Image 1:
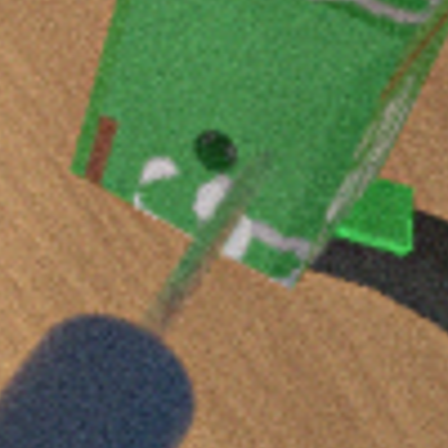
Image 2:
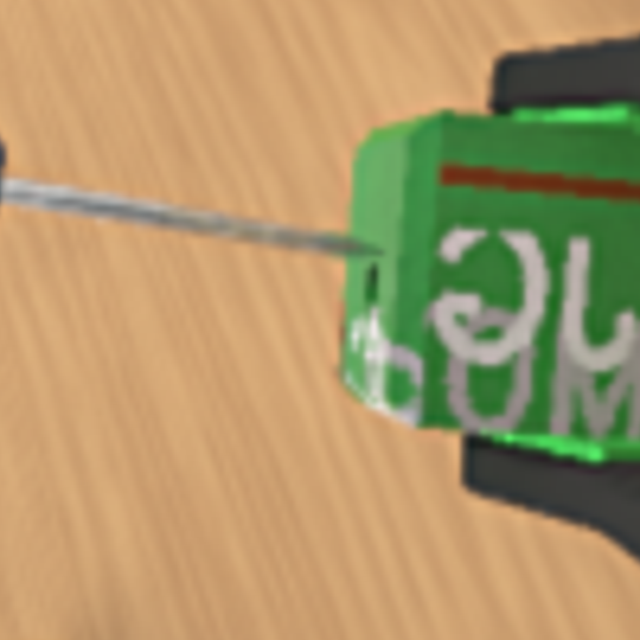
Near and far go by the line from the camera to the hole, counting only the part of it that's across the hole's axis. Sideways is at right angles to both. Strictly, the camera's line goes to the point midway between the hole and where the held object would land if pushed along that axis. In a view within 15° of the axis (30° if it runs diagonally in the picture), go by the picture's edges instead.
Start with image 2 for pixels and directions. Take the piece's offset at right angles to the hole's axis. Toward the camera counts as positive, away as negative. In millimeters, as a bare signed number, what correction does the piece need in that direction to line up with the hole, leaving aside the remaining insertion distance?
-3.9
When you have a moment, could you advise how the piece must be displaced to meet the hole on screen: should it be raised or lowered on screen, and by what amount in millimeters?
Lowered, 2.7 mm
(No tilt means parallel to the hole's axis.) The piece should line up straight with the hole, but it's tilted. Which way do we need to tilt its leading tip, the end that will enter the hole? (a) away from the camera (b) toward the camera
b
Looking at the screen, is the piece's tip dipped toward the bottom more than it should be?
Yes
